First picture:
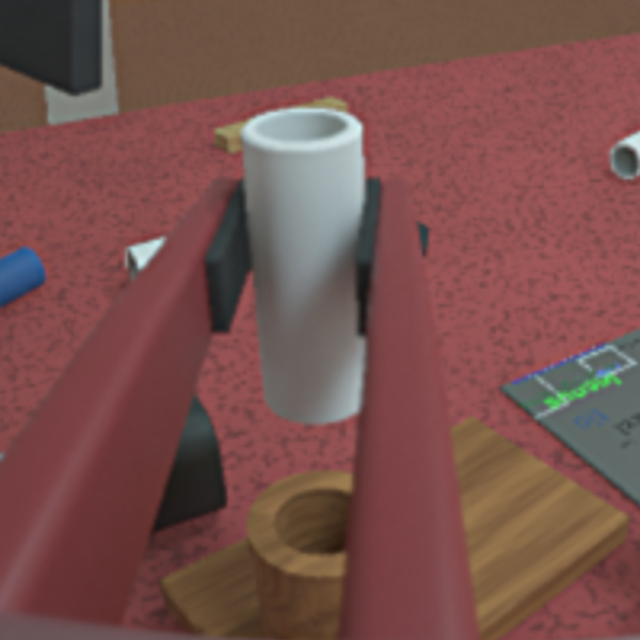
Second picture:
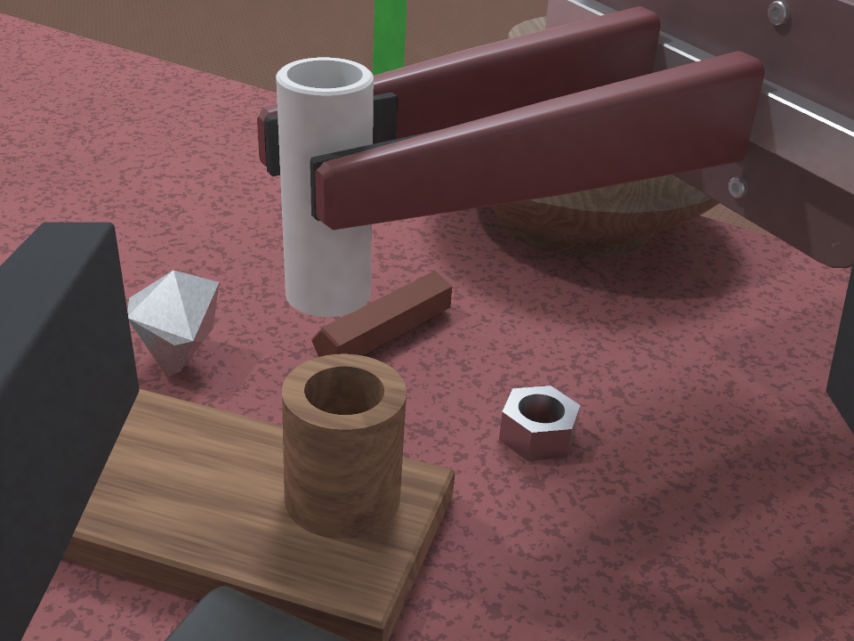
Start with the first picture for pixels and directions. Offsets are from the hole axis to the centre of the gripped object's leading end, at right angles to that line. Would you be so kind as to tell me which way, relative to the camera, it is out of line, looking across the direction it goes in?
Away from the camera
